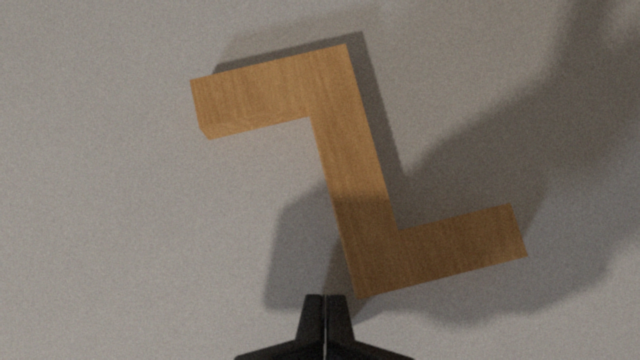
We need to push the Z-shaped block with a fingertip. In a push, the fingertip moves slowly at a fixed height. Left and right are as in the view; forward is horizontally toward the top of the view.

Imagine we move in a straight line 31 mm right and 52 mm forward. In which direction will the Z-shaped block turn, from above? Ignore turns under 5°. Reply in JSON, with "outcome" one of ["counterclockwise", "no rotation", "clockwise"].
{"outcome": "counterclockwise"}
